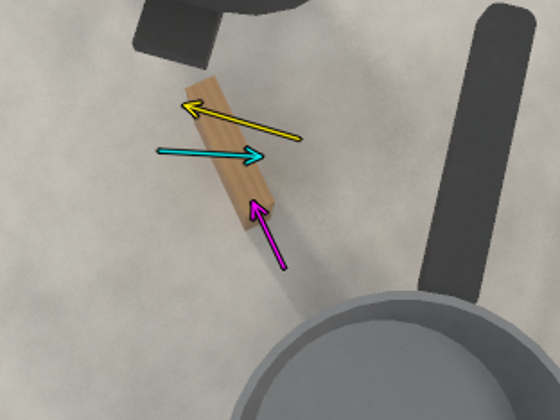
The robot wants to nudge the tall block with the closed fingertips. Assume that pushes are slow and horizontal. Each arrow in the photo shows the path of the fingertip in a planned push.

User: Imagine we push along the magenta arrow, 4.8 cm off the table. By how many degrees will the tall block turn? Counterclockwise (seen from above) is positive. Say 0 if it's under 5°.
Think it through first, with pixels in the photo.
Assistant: The push goes from [284, 268] to [253, 202].
In the photo, it goes mostly up.
The center of mass is at [230, 159]. Projected to the push's height, it's at [230, 154].
The push's line passes through the center of mass.
Pushing up, through the center of mass, slides it with almost no turn.
Answer: 0
